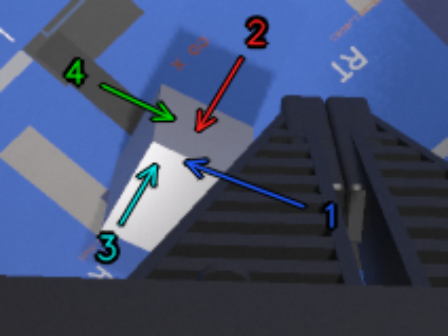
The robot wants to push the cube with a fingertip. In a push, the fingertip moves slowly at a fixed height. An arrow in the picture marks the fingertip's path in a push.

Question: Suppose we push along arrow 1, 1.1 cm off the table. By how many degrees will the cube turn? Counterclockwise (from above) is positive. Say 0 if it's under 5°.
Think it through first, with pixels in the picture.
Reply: The push goes from (303, 206) to (187, 162).
In the picture, it goes mostly left.
The center of mass is at (181, 175). Projected to the push's height, it's at (182, 160).
The push's line passes through the center of mass.
Pushing left, through the center of mass, slides it with almost no turn.
Answer: 0
